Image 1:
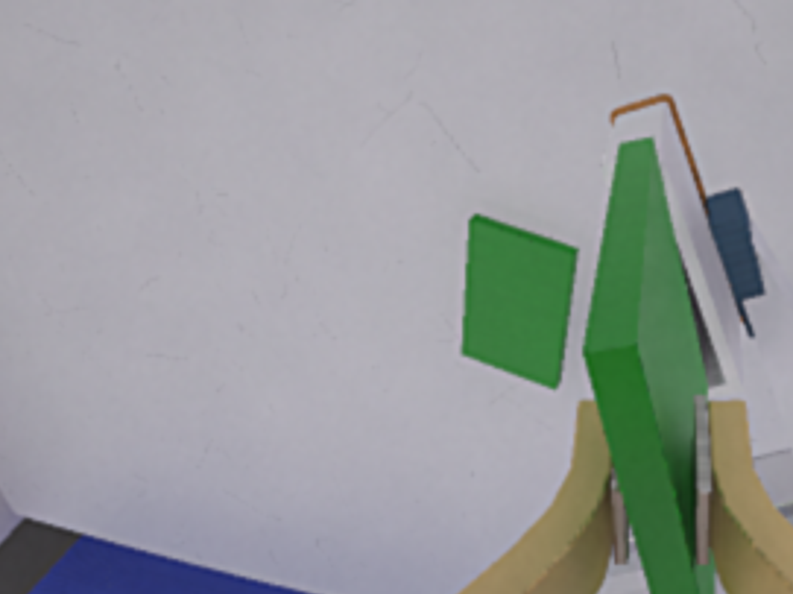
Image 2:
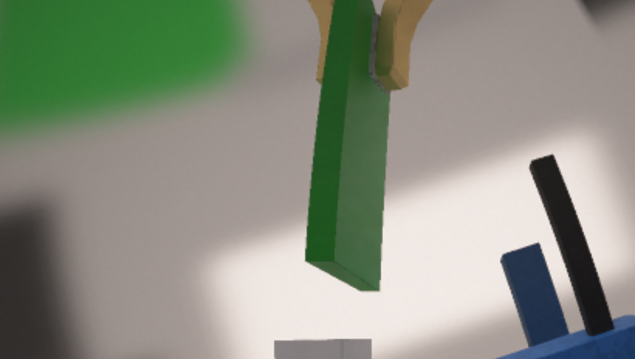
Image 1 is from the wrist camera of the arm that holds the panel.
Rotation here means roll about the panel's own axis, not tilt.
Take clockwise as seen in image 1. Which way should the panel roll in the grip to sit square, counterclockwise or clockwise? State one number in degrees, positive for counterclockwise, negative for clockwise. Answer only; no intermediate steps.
-11.8
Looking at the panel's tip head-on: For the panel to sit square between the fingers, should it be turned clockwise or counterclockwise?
Counterclockwise
